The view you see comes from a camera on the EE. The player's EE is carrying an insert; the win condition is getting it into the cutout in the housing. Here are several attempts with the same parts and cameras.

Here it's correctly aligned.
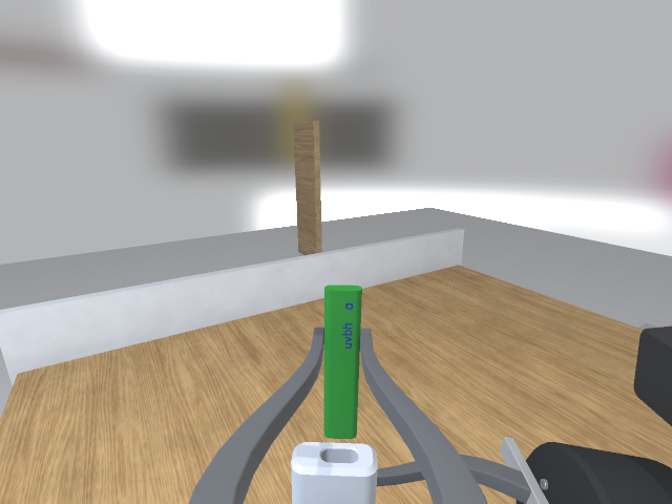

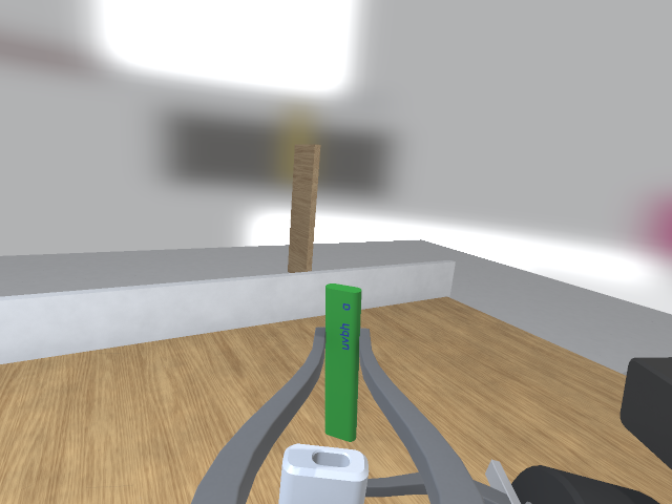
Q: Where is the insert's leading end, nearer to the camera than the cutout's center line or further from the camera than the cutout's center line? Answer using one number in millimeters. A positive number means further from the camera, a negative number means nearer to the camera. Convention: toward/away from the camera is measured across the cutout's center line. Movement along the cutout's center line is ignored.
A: -0.1
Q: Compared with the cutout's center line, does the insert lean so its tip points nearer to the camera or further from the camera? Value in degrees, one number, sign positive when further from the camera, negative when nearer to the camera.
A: 4
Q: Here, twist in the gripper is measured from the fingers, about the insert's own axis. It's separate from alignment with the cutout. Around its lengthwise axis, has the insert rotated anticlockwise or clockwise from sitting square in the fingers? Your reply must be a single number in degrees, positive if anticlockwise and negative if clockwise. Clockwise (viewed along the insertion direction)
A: -21
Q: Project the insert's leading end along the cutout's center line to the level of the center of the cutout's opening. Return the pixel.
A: (337, 459)

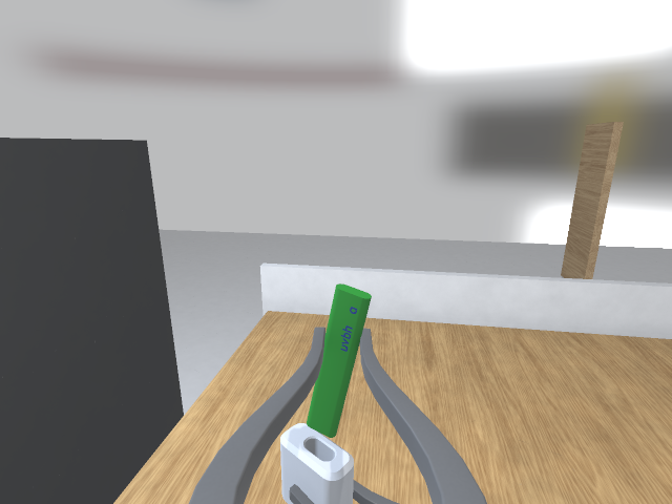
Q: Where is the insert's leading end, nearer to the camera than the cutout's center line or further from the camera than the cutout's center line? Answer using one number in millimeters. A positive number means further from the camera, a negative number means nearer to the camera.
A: -3.6
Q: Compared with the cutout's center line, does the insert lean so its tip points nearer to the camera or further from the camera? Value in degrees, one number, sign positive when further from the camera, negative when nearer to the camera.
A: 4
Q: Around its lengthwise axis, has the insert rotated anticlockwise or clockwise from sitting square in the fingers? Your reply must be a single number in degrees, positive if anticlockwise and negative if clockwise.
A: -23
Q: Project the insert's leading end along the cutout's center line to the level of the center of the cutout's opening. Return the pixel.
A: (321, 454)

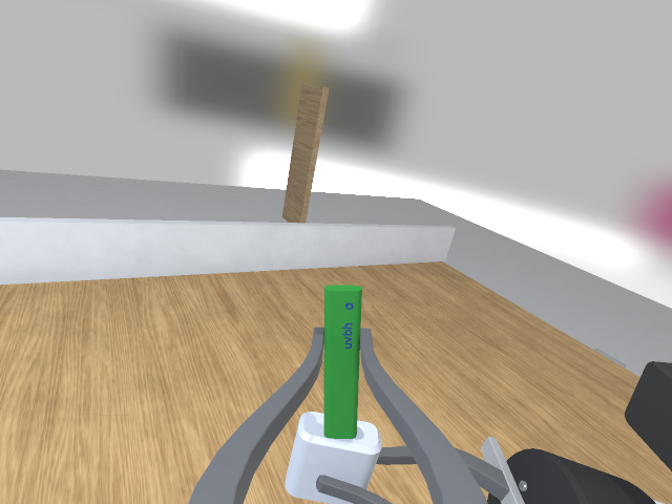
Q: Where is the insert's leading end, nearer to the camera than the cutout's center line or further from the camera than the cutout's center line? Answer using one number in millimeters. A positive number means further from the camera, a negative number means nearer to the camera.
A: -5.5
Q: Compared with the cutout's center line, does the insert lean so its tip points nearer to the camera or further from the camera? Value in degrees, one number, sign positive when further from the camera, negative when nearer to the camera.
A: -1
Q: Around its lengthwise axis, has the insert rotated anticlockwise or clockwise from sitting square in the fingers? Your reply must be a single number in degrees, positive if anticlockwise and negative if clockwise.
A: 0
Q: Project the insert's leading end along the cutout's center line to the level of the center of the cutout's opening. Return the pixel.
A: (339, 436)

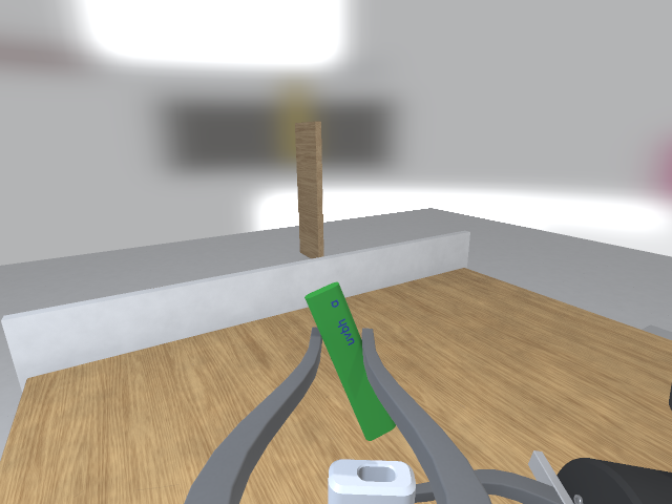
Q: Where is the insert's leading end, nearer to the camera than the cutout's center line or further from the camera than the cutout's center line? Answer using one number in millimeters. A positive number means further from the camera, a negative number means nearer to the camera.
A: 1.7
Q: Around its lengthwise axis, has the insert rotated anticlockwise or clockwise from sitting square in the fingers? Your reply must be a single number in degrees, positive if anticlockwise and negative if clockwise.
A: 16
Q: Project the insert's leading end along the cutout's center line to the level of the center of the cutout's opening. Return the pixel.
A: (378, 469)

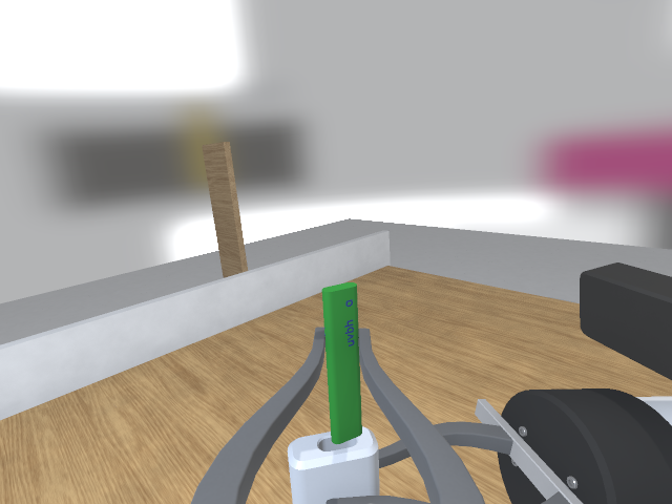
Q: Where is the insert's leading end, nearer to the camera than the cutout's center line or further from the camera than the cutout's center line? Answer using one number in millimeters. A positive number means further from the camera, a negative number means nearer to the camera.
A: 2.9
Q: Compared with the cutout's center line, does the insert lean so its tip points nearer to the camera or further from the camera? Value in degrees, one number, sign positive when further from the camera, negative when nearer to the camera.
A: 1
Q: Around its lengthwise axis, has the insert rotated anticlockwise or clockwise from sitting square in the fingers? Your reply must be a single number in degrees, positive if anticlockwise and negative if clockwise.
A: 28
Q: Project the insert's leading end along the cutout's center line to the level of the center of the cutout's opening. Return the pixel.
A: (346, 436)

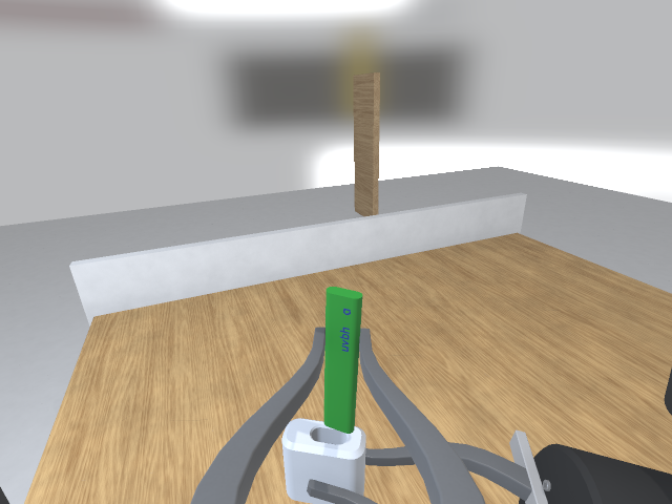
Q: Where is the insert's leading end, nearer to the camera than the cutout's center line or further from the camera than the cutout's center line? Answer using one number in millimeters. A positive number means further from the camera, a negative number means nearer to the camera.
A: -0.1
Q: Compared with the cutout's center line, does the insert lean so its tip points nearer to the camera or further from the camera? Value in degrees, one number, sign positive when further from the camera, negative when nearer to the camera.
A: 0
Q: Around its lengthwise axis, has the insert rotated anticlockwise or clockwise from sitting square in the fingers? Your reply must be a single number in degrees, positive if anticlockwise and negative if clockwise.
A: -21
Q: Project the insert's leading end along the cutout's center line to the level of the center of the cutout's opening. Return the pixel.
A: (339, 434)

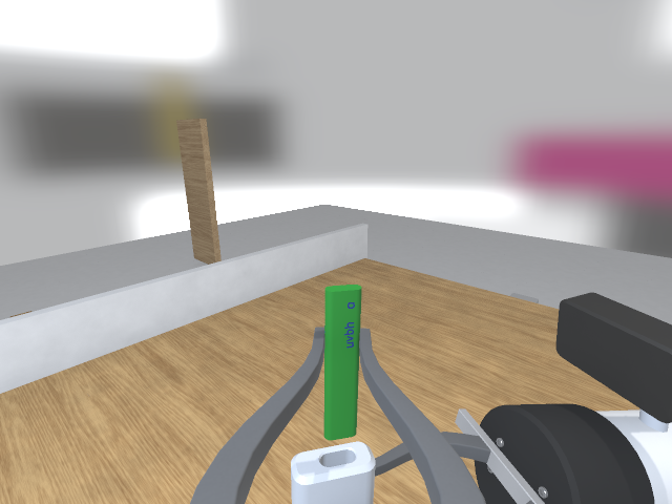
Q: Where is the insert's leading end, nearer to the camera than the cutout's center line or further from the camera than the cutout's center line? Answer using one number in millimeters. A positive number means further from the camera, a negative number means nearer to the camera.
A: -3.1
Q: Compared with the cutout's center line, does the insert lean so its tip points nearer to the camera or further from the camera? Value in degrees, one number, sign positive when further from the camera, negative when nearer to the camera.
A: 0
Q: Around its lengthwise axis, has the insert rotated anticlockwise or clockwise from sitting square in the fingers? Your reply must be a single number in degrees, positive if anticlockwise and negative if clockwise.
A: 15
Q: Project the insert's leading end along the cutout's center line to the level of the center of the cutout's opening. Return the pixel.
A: (339, 462)
